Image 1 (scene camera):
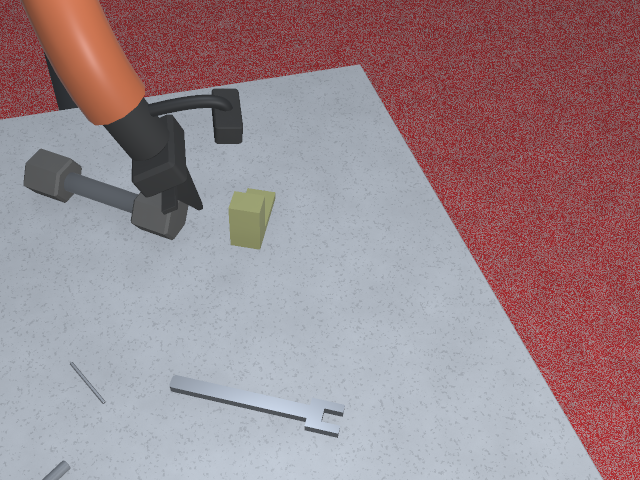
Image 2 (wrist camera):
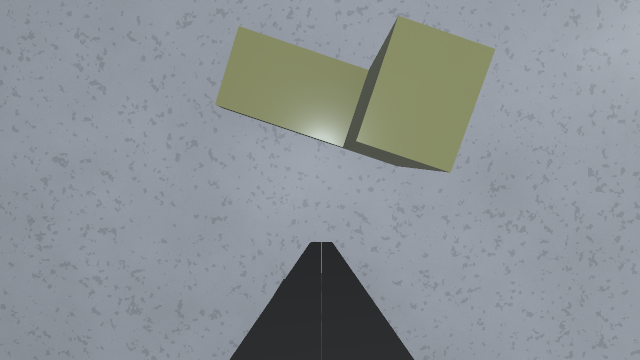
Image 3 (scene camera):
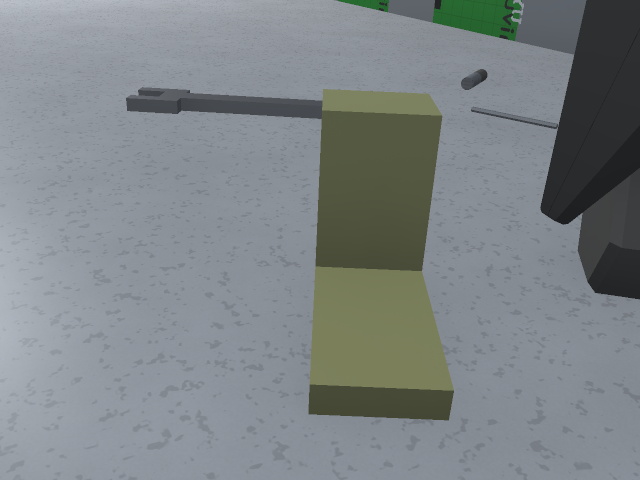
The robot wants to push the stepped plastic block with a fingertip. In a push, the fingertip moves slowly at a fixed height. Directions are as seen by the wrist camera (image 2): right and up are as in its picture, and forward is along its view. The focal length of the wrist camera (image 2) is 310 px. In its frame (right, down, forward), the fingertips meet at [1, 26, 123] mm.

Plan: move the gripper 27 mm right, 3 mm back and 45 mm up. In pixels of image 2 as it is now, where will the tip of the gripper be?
[391, 131]

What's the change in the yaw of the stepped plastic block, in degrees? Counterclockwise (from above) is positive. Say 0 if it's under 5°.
15

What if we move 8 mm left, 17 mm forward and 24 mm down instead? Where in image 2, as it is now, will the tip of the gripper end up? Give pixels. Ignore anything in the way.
[303, 290]

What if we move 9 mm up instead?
[321, 224]

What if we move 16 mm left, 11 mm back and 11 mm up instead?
[276, 221]
